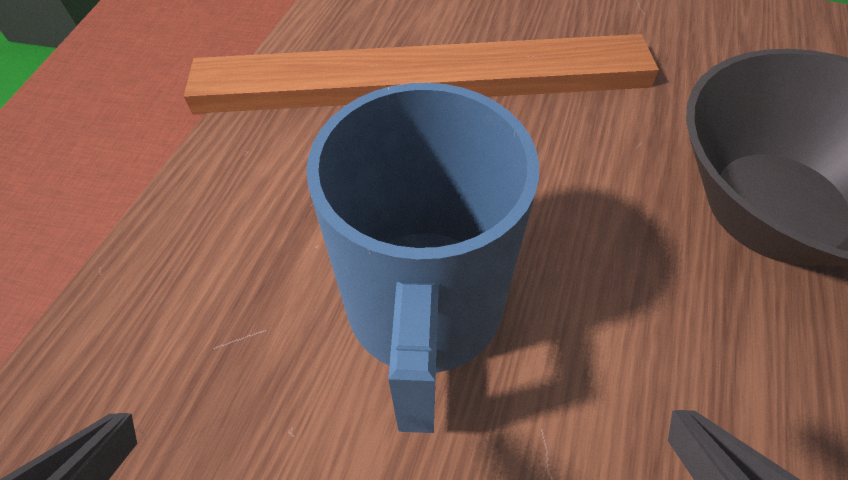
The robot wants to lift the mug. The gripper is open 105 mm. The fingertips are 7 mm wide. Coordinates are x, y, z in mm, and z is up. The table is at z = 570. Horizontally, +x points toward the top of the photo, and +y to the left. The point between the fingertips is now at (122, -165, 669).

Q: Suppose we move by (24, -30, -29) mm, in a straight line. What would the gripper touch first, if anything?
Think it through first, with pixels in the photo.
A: Path of the gripper's tip: (401, 427) to (519, 363)
Height above the table: 99 mm to 70 mm
Nothing is in the way.
Answer: Nothing
